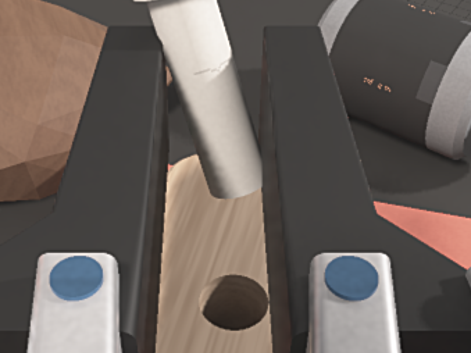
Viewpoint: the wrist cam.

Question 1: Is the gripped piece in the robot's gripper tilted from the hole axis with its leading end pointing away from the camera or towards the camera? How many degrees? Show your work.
If it were straight, the gripped piece would be seen about 47° from end-on
It's seen about 65° from end-on
Its rear end leans 65 - 47 = 18° away from the camera, so its leading end points towards the camera
So: 18° towards

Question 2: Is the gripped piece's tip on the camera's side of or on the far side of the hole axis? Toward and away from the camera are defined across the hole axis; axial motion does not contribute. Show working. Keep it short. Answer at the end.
Leading end at [239, 183], hole at [233, 301]
Gap along the axis ≈ 15.7 mm
Pushed straight in, it lands at [236, 257]
Its miss has a component of 43.9 px away from the camera
Scale that way ≈ 5.23 px/mm
Offset = 43.9 / 5.23 = 8.4 mm
So: far side

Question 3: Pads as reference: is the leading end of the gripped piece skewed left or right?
right

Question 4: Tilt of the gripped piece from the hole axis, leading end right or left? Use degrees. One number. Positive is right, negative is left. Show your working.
Leading end at [239, 183]
20 mm back along its center line: [197, 51]
If it were straight, that would be at [242, 66]
The difference has a component of 46.6 px left
At about 7.8 px/mm, that's 46.6 / 7.8 = 6.0 mm
Its rear end leans asin(6.0 / 20) = 17° that way, so its leading end points right
So: 17
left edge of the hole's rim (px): [199, 300]
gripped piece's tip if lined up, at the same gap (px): [235, 226]
